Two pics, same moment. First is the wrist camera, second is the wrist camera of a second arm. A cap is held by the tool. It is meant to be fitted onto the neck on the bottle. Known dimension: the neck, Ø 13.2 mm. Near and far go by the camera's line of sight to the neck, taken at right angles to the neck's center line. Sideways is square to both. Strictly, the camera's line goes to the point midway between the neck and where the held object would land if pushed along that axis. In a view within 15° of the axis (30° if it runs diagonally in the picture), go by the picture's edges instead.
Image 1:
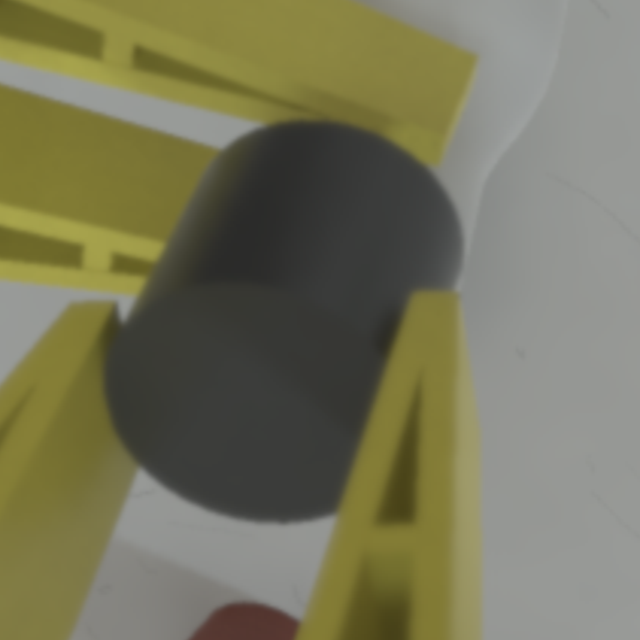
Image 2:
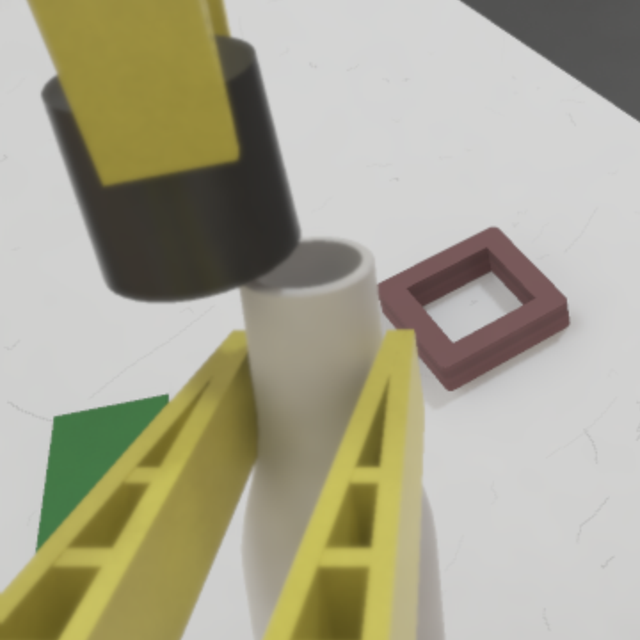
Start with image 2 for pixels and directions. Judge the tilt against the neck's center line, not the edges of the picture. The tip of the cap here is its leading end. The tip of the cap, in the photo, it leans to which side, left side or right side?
right

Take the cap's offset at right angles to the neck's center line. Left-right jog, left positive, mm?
-9 mm

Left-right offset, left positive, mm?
9 mm
